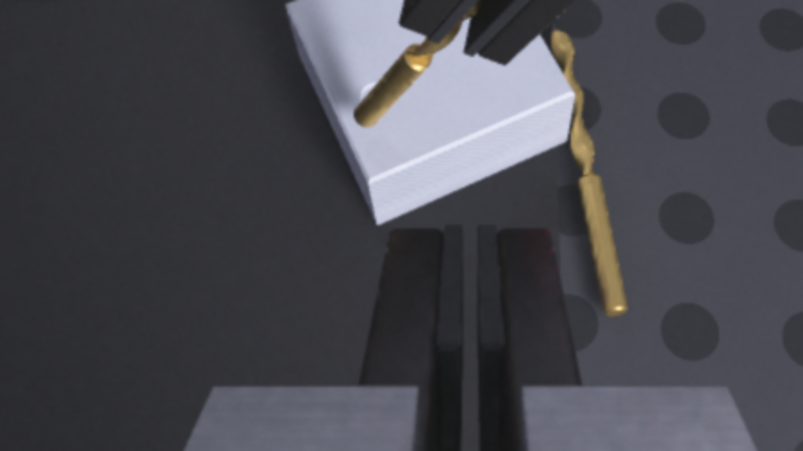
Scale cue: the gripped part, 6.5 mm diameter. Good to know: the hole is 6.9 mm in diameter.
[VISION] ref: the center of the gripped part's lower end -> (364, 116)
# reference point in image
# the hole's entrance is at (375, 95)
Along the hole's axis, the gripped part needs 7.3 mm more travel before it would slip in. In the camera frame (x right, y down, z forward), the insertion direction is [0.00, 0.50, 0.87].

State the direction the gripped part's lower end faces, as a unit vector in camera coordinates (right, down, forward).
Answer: [-0.40, 0.41, 0.82]
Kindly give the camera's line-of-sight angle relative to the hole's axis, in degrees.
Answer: 27.9
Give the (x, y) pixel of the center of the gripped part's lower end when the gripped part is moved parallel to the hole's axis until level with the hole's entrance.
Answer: (367, 129)
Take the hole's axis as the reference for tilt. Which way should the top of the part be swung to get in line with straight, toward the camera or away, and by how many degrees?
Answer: Away from the camera, 8.6°
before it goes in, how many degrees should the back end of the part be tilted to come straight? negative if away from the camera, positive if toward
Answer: -8.6°
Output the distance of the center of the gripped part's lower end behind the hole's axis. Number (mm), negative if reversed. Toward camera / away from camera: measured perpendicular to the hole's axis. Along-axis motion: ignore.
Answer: -9
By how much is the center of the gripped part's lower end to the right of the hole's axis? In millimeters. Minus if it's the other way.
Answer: -4
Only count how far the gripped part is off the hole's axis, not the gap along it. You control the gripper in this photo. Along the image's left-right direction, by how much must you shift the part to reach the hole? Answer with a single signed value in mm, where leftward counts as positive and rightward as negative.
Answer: -4 mm
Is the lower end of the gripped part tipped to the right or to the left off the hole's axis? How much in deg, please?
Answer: 22.2 deg left
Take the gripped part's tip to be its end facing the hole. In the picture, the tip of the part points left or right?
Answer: left
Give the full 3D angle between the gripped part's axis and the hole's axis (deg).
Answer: 23.7
